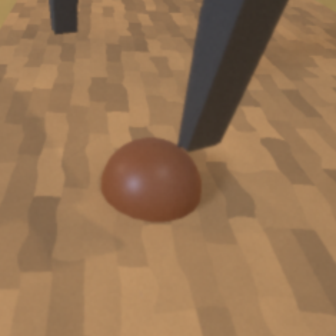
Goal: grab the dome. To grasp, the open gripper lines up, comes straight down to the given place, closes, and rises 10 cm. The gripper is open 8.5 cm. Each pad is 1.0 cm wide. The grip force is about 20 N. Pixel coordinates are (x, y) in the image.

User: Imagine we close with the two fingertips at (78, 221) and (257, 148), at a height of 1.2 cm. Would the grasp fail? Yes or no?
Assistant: Yes
